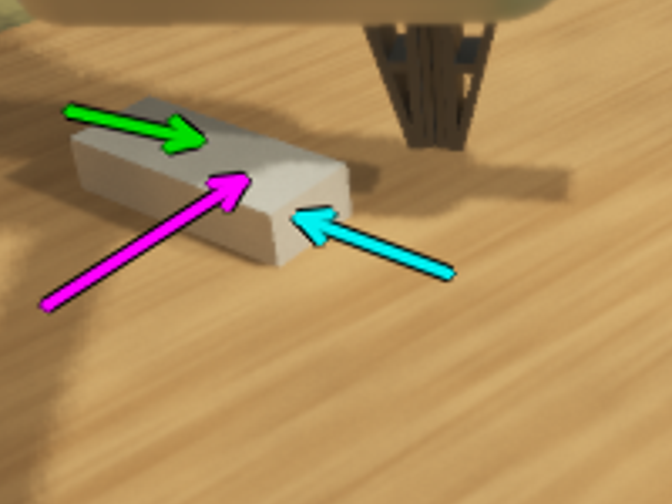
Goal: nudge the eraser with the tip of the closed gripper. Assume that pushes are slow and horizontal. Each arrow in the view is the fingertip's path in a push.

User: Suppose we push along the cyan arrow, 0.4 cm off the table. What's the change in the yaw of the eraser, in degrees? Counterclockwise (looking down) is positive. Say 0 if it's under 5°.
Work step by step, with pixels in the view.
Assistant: The push goes from [448, 273] to [299, 217].
In the view, it goes mostly left.
The center of mass is at [209, 176]. Projected to the push's height, it's at [210, 182].
The push's line passes through the center of mass.
Pushing left, through the center of mass, slides it with almost no turn.
Answer: 0
